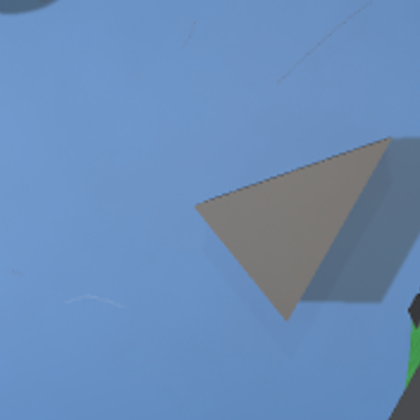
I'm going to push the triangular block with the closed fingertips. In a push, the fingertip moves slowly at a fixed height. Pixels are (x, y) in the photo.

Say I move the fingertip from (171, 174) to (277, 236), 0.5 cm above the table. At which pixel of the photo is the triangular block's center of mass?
(294, 216)

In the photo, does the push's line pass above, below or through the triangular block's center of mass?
Below it

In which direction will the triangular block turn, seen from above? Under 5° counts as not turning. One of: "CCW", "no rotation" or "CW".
CCW
